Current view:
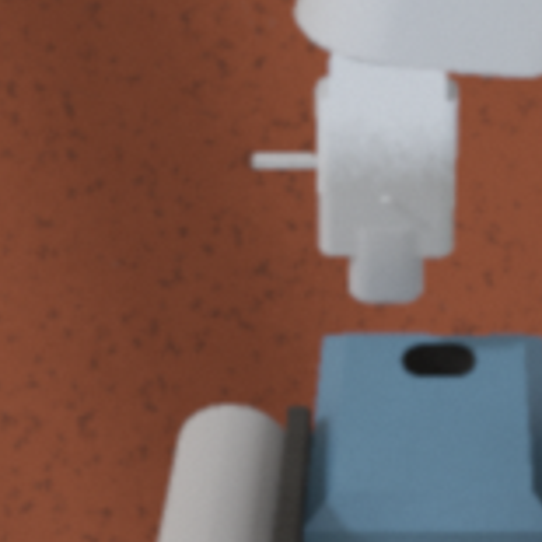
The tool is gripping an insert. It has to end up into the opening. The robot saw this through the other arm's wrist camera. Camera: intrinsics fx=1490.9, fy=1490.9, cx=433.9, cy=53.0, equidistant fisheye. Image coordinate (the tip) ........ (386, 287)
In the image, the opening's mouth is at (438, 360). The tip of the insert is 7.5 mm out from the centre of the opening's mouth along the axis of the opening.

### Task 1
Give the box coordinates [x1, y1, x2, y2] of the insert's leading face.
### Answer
[349, 271, 423, 303]
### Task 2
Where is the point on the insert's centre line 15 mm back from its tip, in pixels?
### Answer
(386, 149)
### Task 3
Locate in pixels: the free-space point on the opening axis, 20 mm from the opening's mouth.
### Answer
(437, 185)
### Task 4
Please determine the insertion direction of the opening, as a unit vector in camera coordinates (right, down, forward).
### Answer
[0.01, 0.87, 0.49]
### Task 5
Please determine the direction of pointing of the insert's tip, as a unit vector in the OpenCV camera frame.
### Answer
[-0.02, 0.88, 0.48]
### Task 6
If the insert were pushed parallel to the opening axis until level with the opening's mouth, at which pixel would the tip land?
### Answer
(388, 348)
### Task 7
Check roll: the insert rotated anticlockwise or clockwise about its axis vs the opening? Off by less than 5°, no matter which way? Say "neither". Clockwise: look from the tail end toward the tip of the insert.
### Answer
neither
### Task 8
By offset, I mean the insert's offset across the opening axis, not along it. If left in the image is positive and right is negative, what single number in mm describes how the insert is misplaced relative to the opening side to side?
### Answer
+4.7 mm
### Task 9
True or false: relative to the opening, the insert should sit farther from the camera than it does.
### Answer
False
